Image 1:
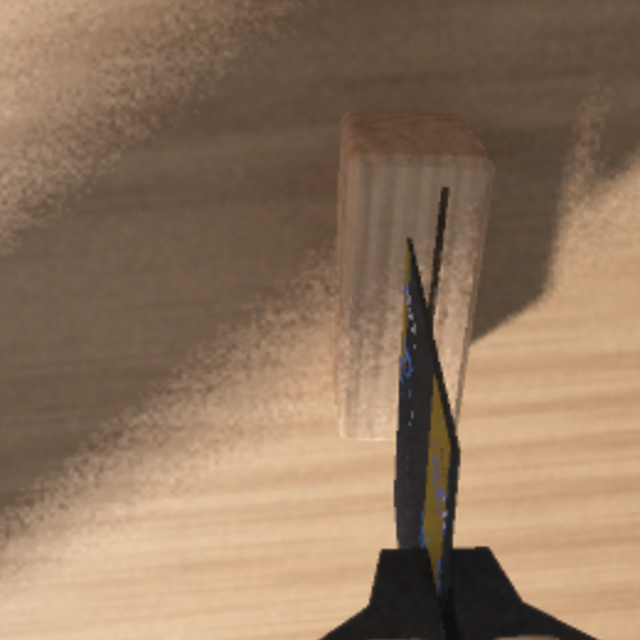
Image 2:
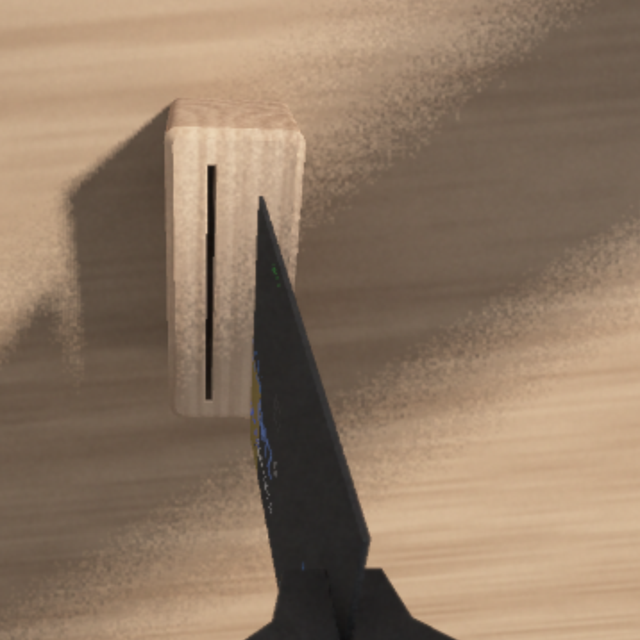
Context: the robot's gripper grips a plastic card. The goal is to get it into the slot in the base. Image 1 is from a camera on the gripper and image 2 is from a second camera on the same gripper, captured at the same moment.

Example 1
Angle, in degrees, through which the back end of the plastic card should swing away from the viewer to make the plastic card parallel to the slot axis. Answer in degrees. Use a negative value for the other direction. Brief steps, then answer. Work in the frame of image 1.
If it were straight, the plastic card would be seen about 30° from end-on
It's seen about 22° from end-on
Its back end leans 30 - 22 = 8° toward the viewer, so its tip points away from the viewer
Answer: 8

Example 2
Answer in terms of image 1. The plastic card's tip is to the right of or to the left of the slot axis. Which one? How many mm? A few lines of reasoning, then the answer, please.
Tip at [401, 376], slot at [431, 313]
Gap along the axis ≈ 24.4 mm
Pushed straight in, it lands at [390, 321]
Its miss has a component of 42.2 px to the left
Scale that way ≈ 4.61 px/mm
Offset = 42.2 / 4.61 = 9.2 mm
Answer: Left, 9.2 mm

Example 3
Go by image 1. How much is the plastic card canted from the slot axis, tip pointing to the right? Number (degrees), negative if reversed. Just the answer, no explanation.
1

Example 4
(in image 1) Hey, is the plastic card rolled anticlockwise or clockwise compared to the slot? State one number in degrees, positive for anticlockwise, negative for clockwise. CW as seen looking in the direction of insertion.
1
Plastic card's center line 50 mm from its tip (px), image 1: [417, 505]
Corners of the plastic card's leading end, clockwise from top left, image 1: [406, 245], [410, 245], [398, 489], [393, 489]
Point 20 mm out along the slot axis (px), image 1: [444, 357]
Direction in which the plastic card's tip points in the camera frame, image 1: [0.02, -0.49, 0.87]
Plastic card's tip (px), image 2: [255, 329]
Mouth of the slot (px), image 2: [209, 293]
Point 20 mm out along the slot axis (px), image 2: [210, 329]
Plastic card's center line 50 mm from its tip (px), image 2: [293, 496]
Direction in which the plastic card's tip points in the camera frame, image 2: [-0.10, -0.69, 0.72]
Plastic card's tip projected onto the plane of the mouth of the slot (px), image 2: [249, 286]

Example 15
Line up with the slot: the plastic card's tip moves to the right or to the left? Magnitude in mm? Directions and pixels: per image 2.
Left, 9.1 mm

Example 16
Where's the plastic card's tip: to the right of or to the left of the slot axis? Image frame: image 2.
Right
